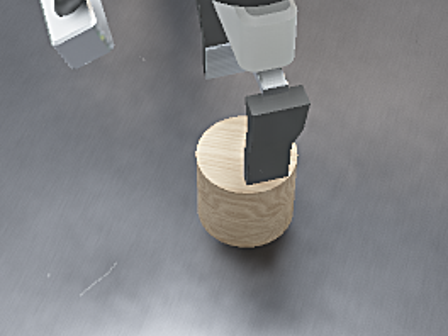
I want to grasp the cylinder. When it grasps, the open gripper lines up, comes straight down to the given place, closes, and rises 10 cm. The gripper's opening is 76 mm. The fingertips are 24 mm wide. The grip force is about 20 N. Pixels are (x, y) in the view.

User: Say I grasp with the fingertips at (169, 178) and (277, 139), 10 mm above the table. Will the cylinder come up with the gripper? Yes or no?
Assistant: No
